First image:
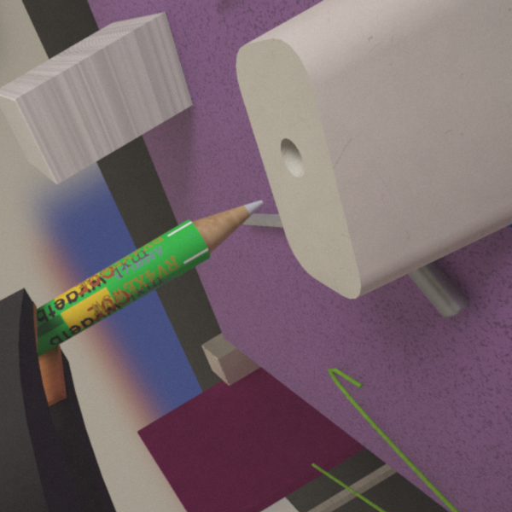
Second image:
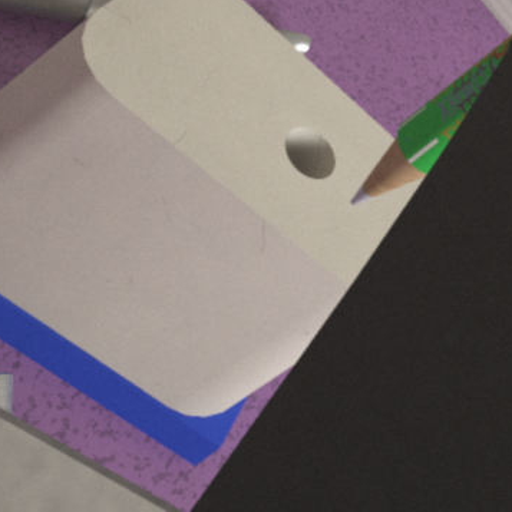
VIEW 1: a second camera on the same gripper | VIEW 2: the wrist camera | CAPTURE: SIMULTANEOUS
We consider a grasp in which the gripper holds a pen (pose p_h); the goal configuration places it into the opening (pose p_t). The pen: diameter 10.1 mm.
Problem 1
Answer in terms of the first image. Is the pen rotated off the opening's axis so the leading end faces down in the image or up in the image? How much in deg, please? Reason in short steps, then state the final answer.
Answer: Leading end at (262, 202)
50 mm back along its center line: (71, 313)
If it were straight, that would be at (65, 303)
The difference has a component of 11.1 px down in the image
At about 4.21 px/mm, that's 11.1 / 4.21 = 2.6 mm
Its rear end leans asin(2.6 / 50) = 3° that way, so its leading end points up in the image
So: up, 3°
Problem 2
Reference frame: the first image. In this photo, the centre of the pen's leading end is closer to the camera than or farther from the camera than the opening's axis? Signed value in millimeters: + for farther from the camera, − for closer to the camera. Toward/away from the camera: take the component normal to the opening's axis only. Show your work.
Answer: The first image: leading end at (262, 202), opening at (292, 158)
The second image: leading end at (353, 202), opening at (310, 153)
Let g be the gap along the axis, d the offset away from the first image's camera, and s the offset downward in the first image
s ≈ 6.2 mm
In the first image it looks 8.9 mm out along the axis: 0.93 g + 0.38 d - 0.01 s = 8.9
In the second image it looks 10.3 mm across the axis (down is positive): -0.57 d - 0.82 s = 10.3
Solving: g = 20.7 mm, d = -27.0 mm
So: -27.0
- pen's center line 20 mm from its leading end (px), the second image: (442, 132)
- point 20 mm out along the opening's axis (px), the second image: (387, 97)
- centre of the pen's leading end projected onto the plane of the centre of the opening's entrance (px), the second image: (261, 267)
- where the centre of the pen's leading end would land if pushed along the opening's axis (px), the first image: (349, 156)
